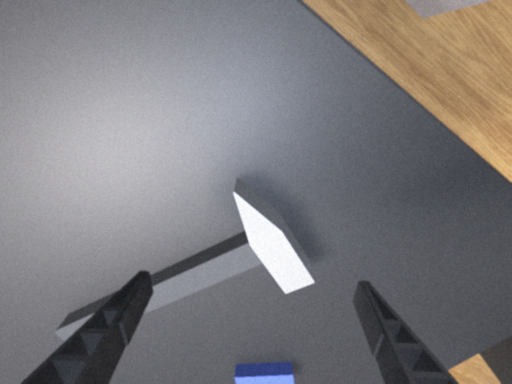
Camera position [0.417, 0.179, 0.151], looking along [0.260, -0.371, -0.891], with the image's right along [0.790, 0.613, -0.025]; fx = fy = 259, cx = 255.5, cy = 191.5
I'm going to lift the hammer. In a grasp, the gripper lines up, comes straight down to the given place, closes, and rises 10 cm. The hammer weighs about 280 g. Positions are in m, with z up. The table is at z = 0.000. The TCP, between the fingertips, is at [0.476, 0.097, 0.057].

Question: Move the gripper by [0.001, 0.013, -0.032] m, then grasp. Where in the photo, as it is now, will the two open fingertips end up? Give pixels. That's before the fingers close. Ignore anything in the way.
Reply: [184, 228] and [356, 236]

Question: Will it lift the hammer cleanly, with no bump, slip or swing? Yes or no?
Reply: No

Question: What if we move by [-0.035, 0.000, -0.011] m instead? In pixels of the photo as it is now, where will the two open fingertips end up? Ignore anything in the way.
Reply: [99, 233] and [300, 242]

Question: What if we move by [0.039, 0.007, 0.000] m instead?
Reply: [223, 307] and [416, 316]

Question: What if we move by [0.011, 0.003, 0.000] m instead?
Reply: [174, 287] and [375, 297]

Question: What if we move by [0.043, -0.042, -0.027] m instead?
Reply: [193, 315] and [339, 321]

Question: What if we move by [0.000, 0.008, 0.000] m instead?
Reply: [159, 273] and [366, 282]

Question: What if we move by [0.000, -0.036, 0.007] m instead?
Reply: [115, 330] and [307, 340]

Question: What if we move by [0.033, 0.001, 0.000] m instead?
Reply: [207, 309] and [399, 318]
